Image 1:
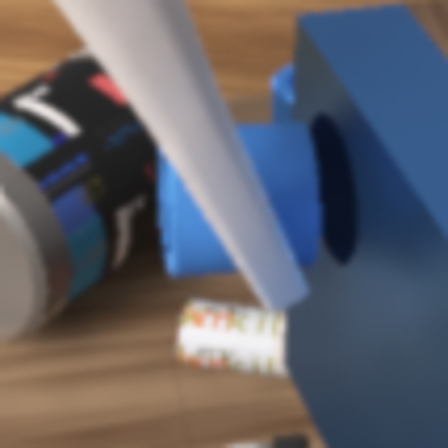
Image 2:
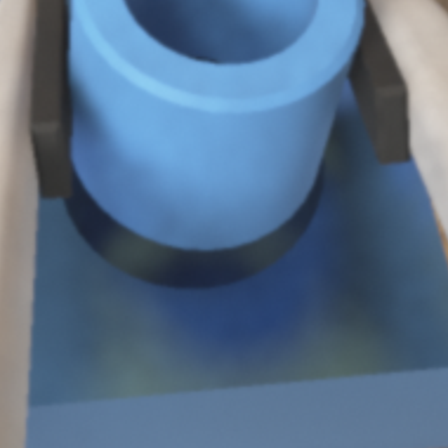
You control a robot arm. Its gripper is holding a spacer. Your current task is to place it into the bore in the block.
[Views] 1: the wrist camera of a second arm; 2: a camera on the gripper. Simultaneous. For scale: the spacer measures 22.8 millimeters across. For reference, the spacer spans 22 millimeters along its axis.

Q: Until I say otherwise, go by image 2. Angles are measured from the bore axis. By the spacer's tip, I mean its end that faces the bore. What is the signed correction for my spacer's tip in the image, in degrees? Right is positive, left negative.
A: 8°
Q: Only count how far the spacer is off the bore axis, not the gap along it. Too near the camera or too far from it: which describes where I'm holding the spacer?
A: Too far from it.
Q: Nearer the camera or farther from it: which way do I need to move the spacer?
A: Nearer the camera.
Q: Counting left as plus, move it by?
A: 0.6 mm
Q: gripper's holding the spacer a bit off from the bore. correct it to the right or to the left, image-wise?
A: to the left
